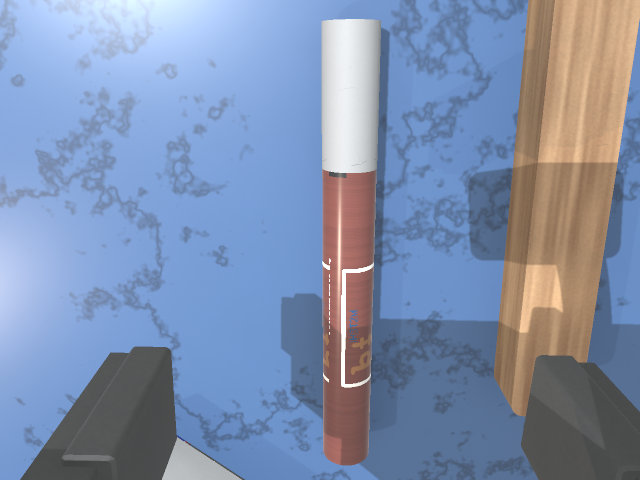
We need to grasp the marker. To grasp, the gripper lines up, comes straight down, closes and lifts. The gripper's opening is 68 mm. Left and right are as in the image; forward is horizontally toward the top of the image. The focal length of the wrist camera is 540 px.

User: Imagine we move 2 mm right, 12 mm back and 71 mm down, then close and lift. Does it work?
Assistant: Yes

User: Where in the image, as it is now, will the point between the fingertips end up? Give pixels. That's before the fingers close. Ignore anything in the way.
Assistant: (343, 301)

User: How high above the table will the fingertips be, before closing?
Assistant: 5 mm

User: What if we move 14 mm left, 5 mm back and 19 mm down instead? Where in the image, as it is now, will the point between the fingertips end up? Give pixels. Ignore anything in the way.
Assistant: (283, 370)

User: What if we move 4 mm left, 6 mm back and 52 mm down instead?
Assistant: (324, 308)
